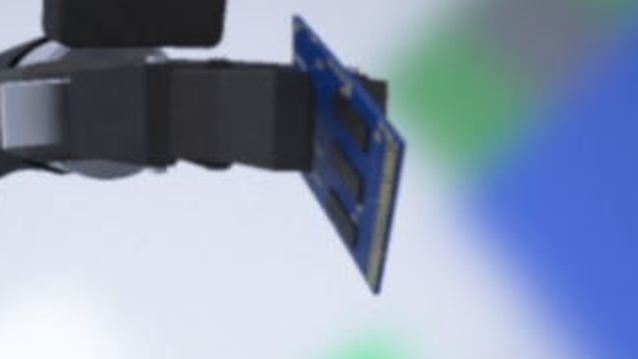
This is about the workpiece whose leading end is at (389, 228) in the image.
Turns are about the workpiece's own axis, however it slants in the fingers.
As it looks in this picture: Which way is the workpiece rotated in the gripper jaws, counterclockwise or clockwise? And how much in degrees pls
19 deg counterclockwise
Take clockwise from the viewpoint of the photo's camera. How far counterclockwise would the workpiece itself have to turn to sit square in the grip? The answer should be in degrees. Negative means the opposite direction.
-19
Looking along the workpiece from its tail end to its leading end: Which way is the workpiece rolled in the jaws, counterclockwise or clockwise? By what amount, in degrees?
19 deg clockwise
